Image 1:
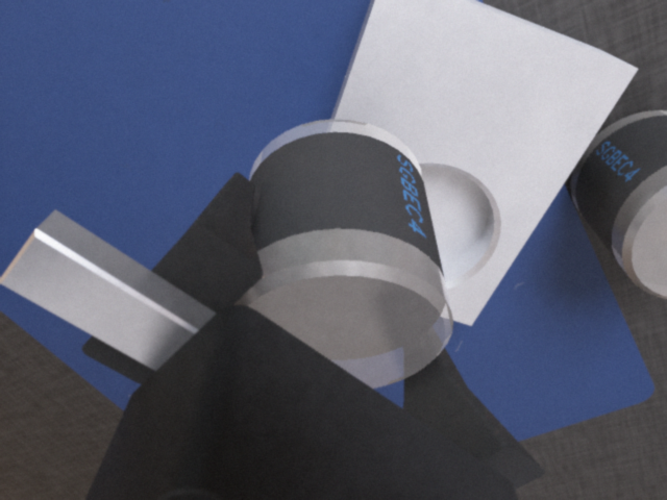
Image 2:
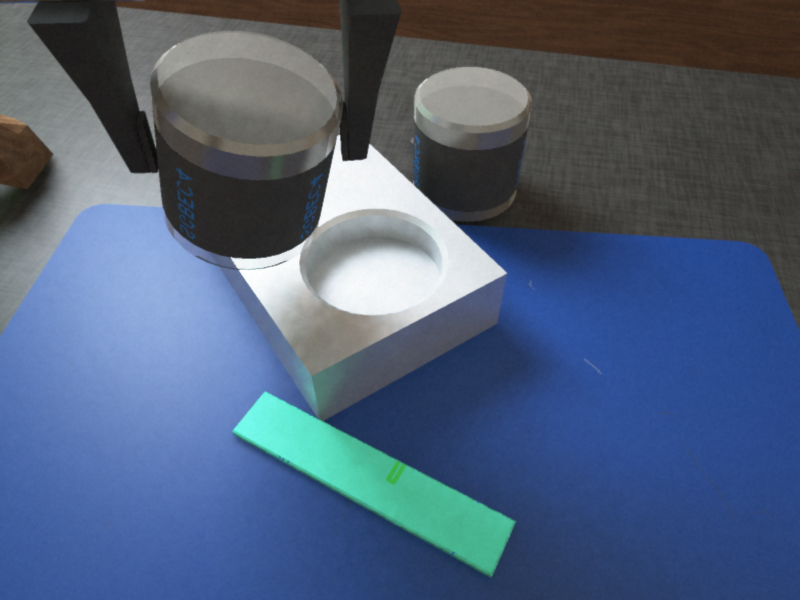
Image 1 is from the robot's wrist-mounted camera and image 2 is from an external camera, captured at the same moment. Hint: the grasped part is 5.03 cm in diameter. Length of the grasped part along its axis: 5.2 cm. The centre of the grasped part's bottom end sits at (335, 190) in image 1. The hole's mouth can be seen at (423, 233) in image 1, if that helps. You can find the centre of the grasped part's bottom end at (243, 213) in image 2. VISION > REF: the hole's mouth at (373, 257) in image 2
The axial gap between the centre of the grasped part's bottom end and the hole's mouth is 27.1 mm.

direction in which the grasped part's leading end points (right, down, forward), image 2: [-0.24, 0.55, 0.80]
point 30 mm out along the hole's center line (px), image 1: (432, 282)

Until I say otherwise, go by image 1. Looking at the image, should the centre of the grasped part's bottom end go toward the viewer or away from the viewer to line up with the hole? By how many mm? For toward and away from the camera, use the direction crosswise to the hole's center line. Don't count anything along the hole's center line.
33 mm away

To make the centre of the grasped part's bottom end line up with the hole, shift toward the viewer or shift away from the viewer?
away
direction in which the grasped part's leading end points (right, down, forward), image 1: [-0.02, -0.72, 0.69]
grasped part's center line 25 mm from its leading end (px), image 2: (246, 157)
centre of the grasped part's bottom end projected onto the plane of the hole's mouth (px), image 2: (257, 269)

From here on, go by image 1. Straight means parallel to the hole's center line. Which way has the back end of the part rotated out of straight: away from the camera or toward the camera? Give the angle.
Away from the camera, 15°

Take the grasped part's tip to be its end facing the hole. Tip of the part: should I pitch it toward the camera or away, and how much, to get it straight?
Away, 15°
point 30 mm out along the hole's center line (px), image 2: (371, 195)

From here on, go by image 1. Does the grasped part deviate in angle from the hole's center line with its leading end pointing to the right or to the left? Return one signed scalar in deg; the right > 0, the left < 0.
-3

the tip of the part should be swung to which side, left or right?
right
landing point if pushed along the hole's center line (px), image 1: (340, 155)
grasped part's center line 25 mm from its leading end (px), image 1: (337, 253)
